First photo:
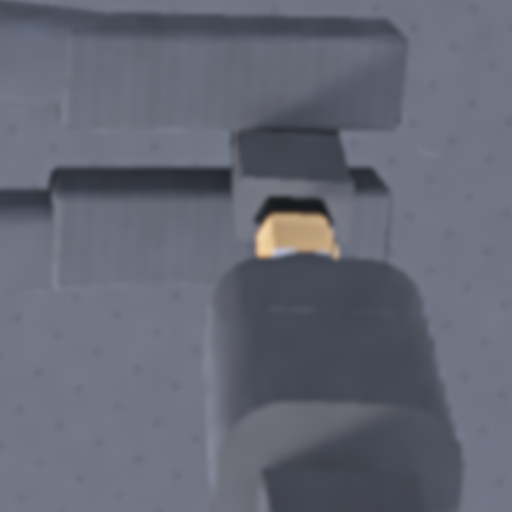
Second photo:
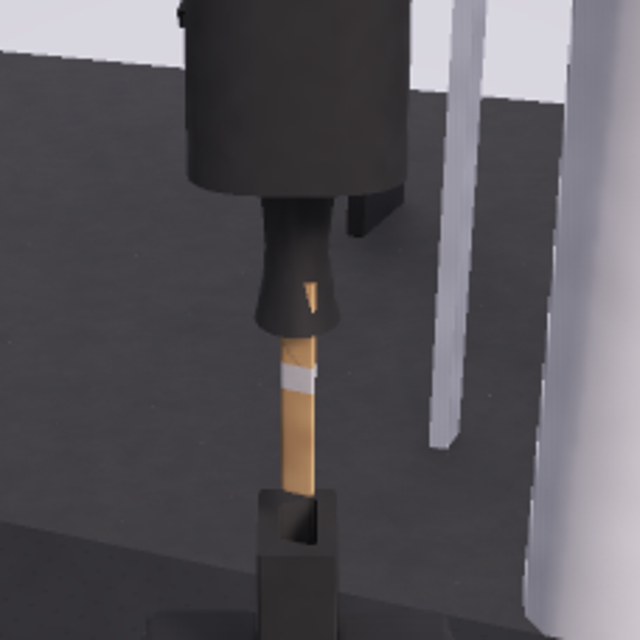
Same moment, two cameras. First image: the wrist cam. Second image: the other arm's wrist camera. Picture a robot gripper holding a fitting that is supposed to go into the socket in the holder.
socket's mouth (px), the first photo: (294, 211)
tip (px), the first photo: (296, 227)
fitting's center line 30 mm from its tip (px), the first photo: (325, 417)
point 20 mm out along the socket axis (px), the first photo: (311, 321)
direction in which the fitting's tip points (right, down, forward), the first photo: [-0.08, -0.17, 0.98]
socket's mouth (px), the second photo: (297, 520)
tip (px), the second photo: (297, 476)
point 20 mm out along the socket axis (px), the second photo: (297, 217)
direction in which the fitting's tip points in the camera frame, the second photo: [0.00, 0.84, 0.55]
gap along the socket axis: 3 mm
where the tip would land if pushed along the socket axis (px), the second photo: (297, 520)
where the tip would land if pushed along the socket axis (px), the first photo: (294, 211)
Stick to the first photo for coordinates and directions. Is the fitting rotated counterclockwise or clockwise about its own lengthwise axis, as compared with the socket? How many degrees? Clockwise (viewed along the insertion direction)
0 degrees
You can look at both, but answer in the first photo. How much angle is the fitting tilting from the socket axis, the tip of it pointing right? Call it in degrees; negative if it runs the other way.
0
